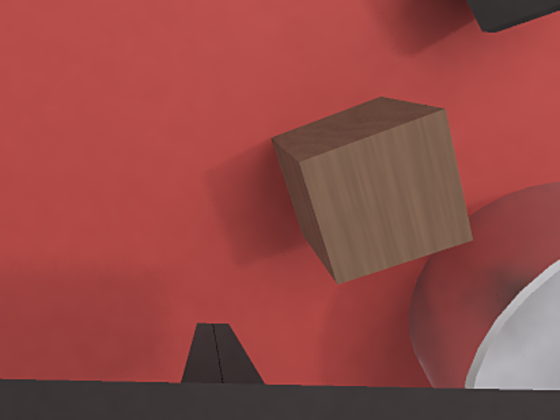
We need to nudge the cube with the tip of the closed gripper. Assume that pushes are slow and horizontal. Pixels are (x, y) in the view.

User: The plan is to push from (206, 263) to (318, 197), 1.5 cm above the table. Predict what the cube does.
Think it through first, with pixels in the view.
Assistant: In the view, it goes mostly right.
The center of mass is at (360, 183). Projected to the push's height, it's at (352, 177).
The push's line passes through the center of mass.
Pushing right, through the center of mass, slides it with almost no turn.
Answer: It slides along with almost no turn.
